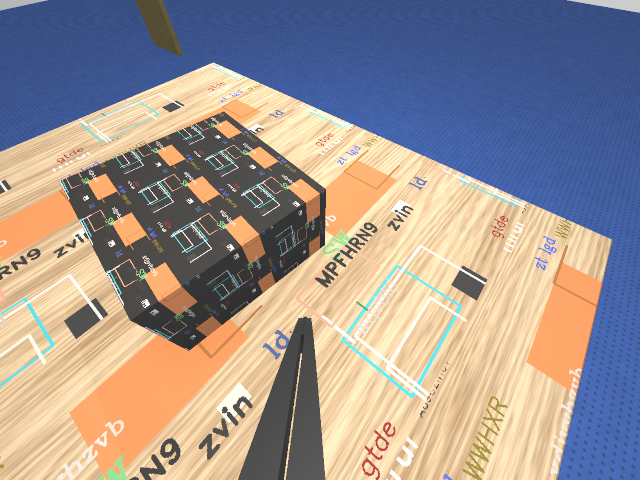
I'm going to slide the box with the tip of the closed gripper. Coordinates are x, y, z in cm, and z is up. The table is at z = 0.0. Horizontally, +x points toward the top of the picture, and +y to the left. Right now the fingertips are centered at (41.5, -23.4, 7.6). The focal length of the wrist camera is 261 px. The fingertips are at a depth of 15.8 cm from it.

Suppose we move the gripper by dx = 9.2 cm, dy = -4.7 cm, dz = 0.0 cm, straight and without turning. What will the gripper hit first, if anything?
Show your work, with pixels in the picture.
Path of the gripper's tip: (305, 325) to (366, 209)
Height above the table: 7.6 cm to 7.6 cm
Nothing is in the way.
Answer: Nothing
